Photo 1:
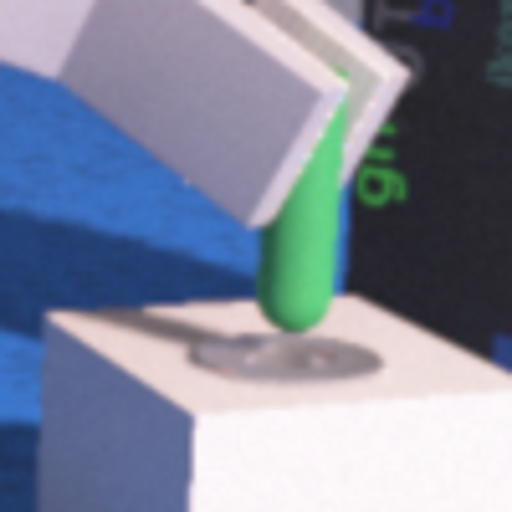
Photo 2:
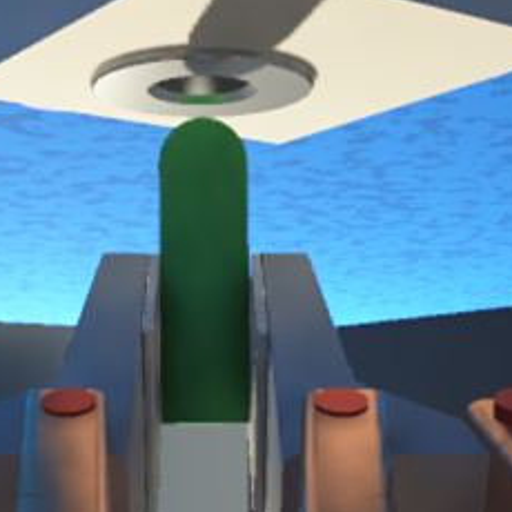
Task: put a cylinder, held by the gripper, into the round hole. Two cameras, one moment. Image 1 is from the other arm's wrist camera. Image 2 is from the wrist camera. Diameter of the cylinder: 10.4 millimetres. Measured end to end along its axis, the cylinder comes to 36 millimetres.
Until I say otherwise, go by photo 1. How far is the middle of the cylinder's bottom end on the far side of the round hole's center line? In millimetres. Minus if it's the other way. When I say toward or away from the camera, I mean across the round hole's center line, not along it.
-0.1

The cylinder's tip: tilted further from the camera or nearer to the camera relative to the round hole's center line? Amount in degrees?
0 degrees

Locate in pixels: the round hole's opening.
(289, 355)

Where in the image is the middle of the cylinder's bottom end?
(291, 331)

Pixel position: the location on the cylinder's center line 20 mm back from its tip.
(301, 186)

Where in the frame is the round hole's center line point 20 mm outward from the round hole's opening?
(297, 211)

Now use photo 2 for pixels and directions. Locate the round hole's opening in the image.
(202, 90)

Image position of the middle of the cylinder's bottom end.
(202, 119)

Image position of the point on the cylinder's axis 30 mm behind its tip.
(205, 375)

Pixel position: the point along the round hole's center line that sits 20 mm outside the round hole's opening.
(203, 260)

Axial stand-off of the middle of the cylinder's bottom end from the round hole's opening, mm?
3.3 mm

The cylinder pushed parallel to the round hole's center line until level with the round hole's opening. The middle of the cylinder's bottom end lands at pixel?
(202, 91)

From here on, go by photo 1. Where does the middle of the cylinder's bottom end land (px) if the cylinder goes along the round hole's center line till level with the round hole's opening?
(290, 355)
